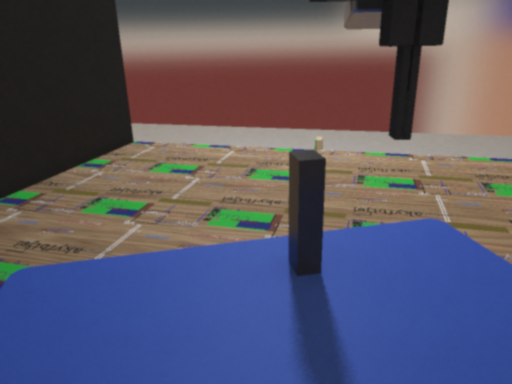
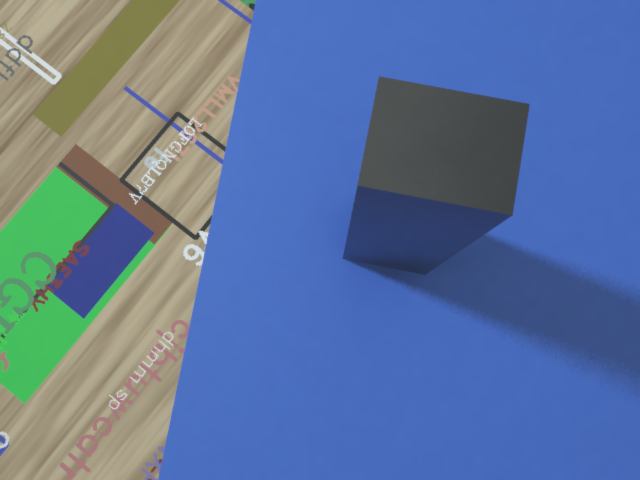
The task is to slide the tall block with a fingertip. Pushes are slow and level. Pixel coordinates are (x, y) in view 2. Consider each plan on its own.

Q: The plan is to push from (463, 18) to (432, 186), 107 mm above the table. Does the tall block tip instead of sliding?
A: Yes

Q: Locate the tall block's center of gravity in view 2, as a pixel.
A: (408, 204)

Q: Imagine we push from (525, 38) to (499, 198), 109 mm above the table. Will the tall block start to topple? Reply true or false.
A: true
